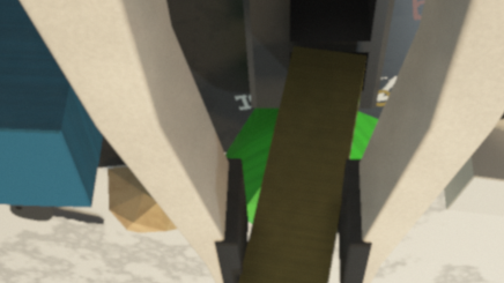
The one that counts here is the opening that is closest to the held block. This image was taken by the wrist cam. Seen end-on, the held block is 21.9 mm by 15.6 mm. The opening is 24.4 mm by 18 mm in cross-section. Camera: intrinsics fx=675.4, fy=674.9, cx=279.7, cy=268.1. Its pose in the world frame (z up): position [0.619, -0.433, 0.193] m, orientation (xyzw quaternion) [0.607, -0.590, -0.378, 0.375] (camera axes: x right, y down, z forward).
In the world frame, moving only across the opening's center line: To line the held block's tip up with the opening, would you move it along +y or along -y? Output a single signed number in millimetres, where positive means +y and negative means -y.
-0.2
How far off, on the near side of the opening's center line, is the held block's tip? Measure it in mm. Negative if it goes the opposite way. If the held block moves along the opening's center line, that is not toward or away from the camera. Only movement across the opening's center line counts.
+5.3
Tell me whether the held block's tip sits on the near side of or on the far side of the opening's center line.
Near side
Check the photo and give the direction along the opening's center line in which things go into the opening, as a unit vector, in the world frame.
[0.00, 0.00, -1.00]
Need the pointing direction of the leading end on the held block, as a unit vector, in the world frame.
[0.01, -0.17, -0.99]
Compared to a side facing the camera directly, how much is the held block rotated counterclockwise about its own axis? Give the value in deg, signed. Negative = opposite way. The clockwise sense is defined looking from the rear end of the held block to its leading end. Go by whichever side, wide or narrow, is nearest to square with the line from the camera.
+5
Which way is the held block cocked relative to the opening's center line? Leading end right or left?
Right
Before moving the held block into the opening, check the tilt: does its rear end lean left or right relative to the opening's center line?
Left
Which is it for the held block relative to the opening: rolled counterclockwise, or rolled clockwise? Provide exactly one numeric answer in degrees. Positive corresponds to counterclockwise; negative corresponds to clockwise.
0
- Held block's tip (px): (328, 68)
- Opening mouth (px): (327, 72)
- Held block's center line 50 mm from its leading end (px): (301, 206)
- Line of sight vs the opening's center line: 48°
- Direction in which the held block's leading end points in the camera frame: [0.18, -0.89, 0.42]
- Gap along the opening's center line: 3.3 mm
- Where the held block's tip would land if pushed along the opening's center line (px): (328, 60)
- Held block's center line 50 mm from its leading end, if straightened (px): (331, 208)
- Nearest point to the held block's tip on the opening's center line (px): (327, 80)
